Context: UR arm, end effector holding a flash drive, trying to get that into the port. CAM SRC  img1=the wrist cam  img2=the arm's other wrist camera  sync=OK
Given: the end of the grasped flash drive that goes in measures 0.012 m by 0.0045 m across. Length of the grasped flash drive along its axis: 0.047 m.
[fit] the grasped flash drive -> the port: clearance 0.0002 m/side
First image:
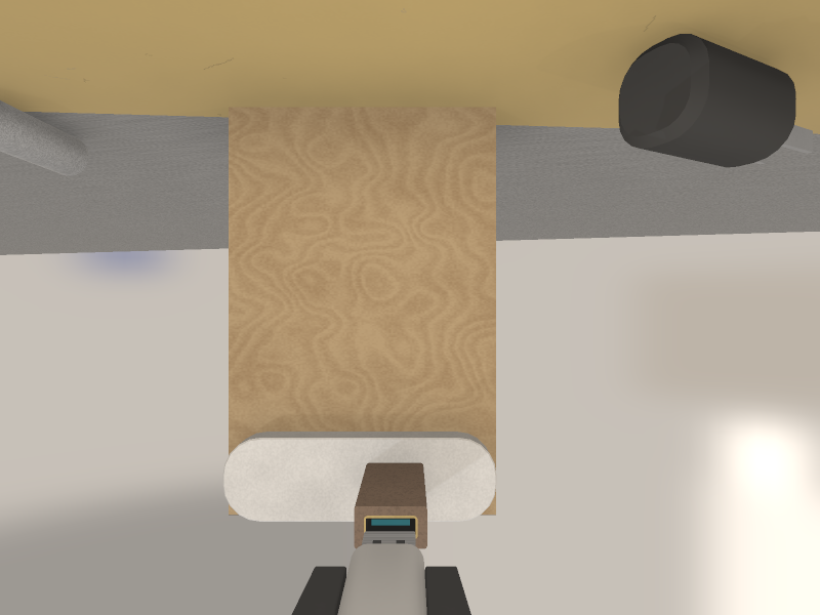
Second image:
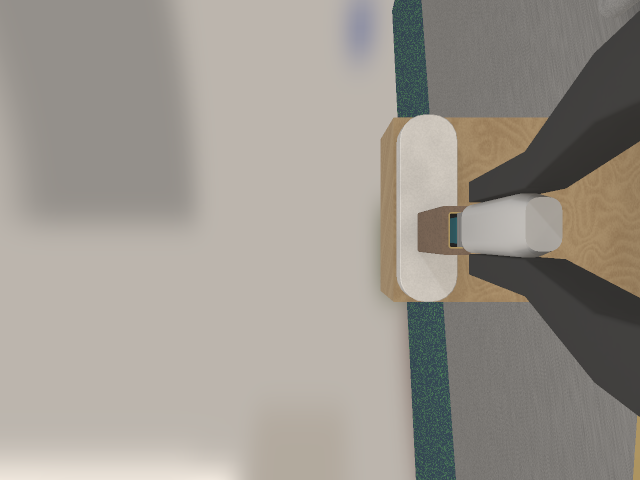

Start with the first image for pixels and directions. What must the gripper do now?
It's lined up and straight, so slide it straight in.
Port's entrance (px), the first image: (390, 527)
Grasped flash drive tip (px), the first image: (389, 540)
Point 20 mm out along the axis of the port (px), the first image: (386, 570)
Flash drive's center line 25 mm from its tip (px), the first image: (384, 603)
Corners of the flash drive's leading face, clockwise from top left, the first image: (364, 530), (415, 530), (415, 550), (364, 550)
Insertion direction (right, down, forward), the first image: [0.00, 0.00, 1.00]
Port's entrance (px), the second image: (456, 230)
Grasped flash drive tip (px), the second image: (462, 229)
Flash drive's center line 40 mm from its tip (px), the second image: (526, 225)
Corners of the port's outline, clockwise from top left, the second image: (449, 213), (463, 213), (463, 247), (449, 247)
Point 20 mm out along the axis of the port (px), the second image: (479, 228)
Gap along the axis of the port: 0.0065 m
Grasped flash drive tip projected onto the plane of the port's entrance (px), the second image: (456, 230)
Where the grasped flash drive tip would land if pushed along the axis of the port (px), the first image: (390, 528)
